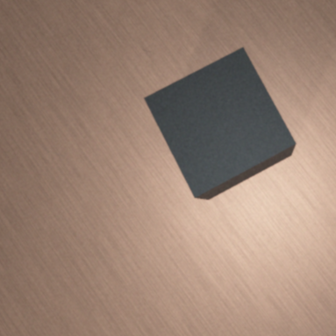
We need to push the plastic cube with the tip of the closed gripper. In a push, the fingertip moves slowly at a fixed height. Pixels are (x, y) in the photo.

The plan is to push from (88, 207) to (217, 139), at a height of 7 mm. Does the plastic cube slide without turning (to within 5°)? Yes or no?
Yes
